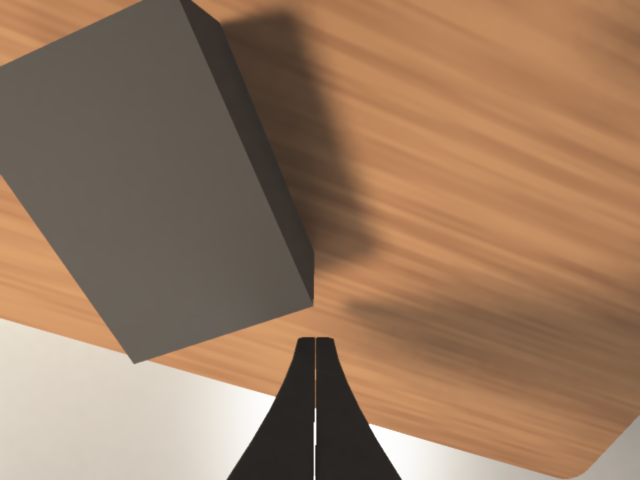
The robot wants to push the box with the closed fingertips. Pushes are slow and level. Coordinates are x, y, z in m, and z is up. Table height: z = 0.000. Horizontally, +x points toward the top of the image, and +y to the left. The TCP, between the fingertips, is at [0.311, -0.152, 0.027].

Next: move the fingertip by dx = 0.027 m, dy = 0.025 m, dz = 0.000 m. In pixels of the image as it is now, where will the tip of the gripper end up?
[241, 275]

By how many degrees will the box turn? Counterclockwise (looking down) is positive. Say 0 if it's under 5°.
0

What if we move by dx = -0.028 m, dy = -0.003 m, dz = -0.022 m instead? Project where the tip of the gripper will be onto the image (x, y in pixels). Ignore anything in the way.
[322, 362]

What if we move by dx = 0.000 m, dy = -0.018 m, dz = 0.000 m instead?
[365, 340]

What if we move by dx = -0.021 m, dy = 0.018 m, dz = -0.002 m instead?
[269, 383]

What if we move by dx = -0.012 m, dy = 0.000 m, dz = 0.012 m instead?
[315, 390]

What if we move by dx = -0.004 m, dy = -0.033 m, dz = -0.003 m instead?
[403, 346]

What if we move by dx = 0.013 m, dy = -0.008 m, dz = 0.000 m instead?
[336, 311]
